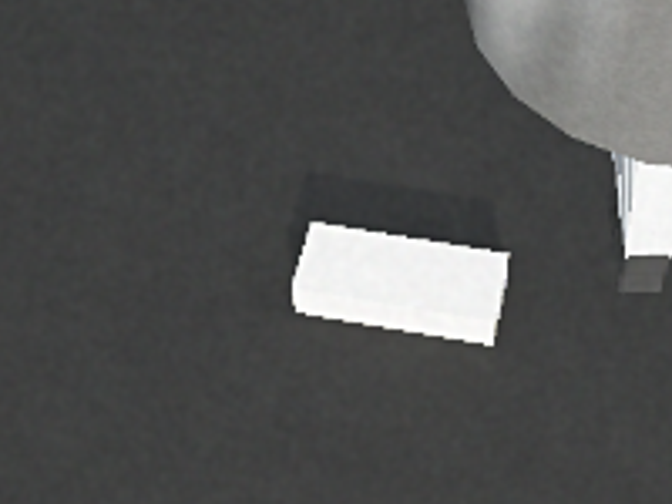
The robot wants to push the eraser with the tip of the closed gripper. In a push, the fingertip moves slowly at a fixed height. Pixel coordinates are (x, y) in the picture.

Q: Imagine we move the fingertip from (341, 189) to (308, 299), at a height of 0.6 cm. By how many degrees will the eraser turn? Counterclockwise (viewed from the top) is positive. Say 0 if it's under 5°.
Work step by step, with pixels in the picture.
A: In the picture, it goes mostly down.
The center of mass is at (401, 283).
The push's line passes left of the center of mass.
Pushing down, left of the center of mass, turns it counterclockwise.
Answer: 46
